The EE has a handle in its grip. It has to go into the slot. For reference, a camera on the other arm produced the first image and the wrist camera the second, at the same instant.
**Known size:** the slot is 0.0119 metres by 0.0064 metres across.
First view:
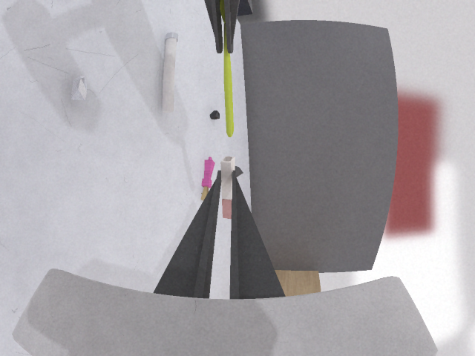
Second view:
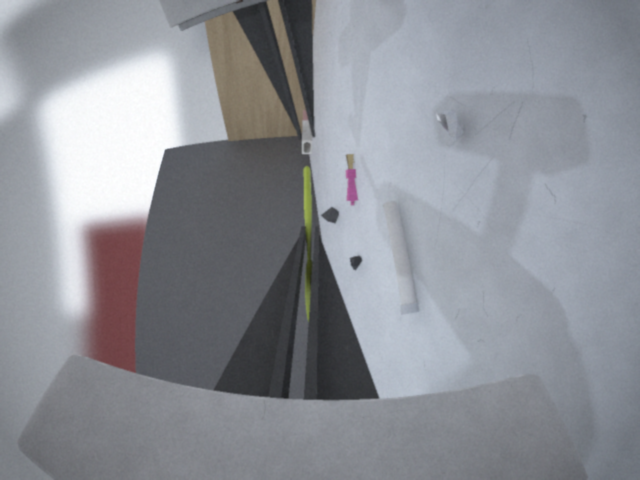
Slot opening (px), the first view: (227, 158)
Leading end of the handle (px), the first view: (230, 135)
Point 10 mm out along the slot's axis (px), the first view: (227, 147)
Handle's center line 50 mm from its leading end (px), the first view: (227, 78)
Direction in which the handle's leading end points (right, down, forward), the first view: [0.03, 0.85, 0.53]
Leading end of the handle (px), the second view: (306, 169)
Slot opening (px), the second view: (307, 147)
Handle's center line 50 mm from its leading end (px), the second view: (307, 209)
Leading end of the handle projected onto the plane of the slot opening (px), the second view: (307, 156)
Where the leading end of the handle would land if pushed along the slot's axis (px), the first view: (230, 155)
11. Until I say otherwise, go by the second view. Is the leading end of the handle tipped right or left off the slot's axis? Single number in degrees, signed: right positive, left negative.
-1
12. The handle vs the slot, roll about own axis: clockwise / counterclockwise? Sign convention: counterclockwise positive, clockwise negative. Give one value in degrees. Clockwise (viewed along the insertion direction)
+2
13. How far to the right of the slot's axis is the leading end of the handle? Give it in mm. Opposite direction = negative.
0.0
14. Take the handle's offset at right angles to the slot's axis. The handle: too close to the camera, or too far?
Too far
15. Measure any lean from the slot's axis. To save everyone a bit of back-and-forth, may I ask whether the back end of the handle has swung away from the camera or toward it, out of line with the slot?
Toward
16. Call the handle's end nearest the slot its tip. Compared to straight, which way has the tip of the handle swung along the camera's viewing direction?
Away from the camera
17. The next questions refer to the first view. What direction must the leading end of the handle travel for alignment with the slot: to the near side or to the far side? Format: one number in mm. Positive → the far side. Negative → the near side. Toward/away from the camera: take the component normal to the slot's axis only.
-9.6
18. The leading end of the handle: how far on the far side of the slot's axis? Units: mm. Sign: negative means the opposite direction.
+9.6
